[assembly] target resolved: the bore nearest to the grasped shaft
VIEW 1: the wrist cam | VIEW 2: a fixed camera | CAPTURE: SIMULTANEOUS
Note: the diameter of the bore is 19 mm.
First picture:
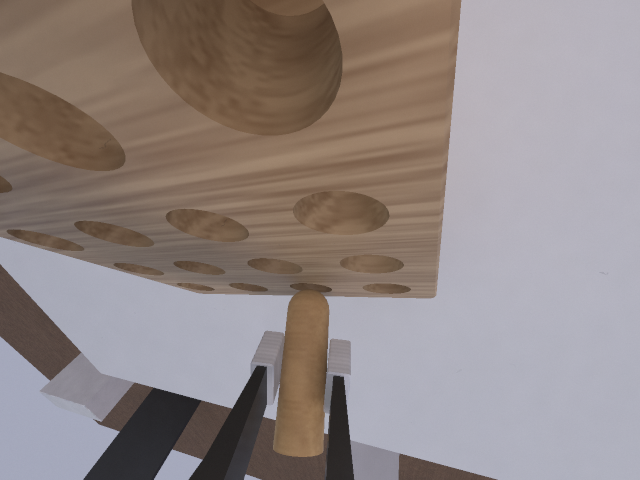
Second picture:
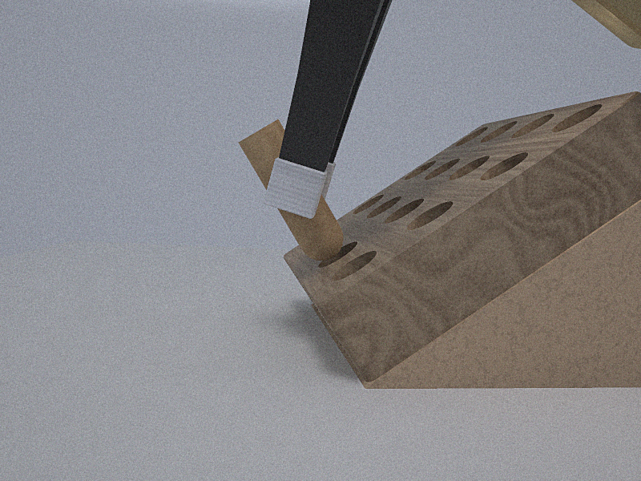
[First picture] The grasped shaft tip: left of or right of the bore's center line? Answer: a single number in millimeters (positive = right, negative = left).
-0.4
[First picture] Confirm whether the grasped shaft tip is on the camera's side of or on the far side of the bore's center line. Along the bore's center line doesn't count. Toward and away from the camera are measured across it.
Far side
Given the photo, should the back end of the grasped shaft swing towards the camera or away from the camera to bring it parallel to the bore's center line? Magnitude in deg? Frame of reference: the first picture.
Away, 3 degrees
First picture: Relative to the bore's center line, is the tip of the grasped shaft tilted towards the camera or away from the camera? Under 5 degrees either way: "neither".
neither
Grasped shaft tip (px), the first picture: (310, 289)
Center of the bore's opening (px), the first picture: (310, 288)
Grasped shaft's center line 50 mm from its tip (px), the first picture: (300, 418)
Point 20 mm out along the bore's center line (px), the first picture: (306, 335)
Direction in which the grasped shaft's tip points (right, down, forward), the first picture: [0.06, -0.91, 0.41]
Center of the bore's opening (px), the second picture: (337, 254)
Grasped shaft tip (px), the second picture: (331, 256)
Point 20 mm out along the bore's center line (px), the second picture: (311, 213)
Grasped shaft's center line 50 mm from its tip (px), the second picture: (270, 151)
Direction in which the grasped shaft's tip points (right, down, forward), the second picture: [0.50, 0.85, 0.18]
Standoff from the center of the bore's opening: 0.3 mm
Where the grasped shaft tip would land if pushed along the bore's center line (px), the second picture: (332, 257)
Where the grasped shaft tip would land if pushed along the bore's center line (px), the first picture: (310, 289)
